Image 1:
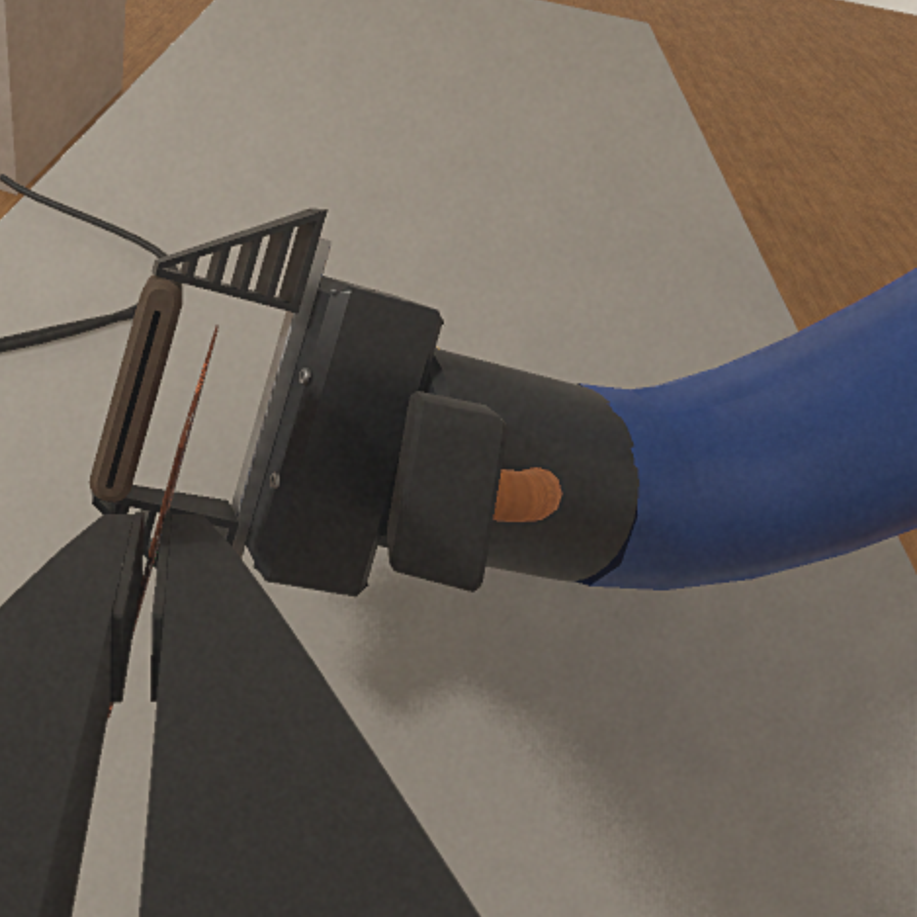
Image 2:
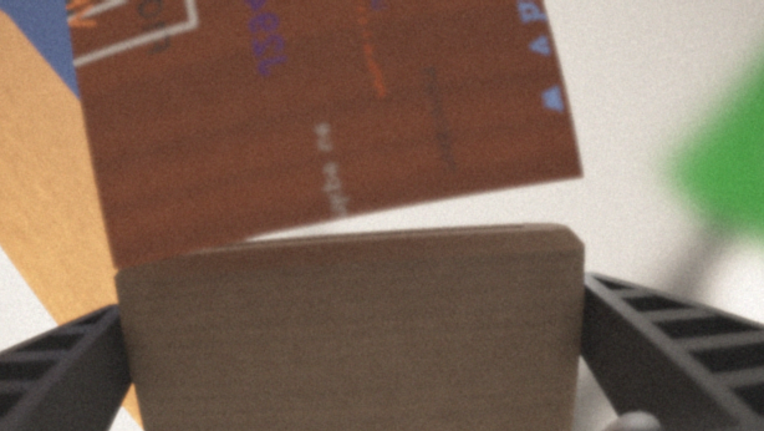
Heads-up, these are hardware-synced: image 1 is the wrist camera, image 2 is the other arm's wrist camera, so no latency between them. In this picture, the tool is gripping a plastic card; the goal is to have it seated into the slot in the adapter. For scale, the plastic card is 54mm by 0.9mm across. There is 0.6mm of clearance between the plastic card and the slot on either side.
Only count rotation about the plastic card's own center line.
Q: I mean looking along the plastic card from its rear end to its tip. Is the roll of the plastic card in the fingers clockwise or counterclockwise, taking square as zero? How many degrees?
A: 14° clockwise
